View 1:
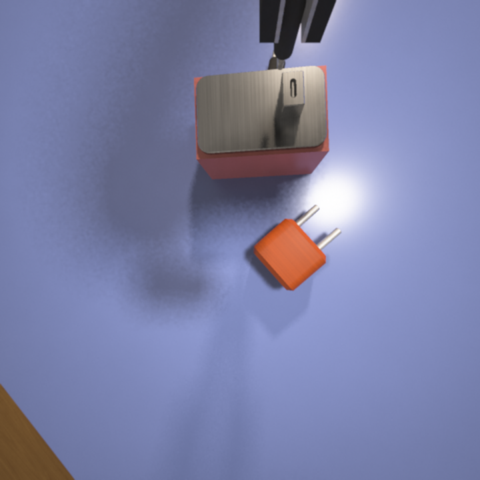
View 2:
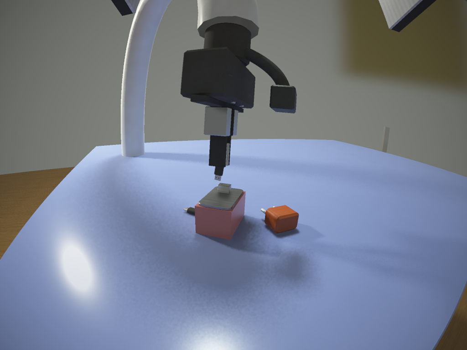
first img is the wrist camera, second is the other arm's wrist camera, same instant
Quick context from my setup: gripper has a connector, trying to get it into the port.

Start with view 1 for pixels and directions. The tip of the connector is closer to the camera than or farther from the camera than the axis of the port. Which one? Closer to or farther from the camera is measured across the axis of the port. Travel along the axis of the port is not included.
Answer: Farther
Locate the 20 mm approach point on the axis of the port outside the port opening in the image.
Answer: [302, 45]
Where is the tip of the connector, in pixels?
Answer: [280, 59]
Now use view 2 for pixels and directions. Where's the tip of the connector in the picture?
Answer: [217, 180]
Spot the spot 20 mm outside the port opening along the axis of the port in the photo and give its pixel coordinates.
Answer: [225, 169]
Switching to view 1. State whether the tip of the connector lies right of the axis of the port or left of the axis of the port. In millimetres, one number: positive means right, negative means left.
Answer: -7.5
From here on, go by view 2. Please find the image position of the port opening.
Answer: [224, 184]
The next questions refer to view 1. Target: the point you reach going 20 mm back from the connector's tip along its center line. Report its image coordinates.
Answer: [290, 11]
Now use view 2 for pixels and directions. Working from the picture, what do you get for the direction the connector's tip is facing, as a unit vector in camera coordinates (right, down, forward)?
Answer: [-0.17, 0.95, 0.25]
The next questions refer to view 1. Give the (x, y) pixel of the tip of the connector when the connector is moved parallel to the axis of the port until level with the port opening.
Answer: [278, 72]
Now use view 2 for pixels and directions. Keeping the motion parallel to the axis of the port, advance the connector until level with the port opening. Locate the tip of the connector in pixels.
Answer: [217, 185]
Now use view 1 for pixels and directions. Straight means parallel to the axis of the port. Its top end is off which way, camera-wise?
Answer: Toward the camera.
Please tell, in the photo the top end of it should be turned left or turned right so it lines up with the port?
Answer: left
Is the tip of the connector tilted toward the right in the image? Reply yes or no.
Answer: no
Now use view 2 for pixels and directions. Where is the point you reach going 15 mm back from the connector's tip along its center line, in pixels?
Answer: [219, 168]
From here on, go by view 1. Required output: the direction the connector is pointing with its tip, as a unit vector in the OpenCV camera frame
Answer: [0.01, -0.11, 0.99]
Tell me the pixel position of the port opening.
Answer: [293, 88]
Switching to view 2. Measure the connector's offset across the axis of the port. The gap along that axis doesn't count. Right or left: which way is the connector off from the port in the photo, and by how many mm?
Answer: Left, 9.0 mm
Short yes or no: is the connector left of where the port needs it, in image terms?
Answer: Yes
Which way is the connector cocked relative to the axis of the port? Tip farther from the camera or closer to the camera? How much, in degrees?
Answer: Closer, 1.2 degrees
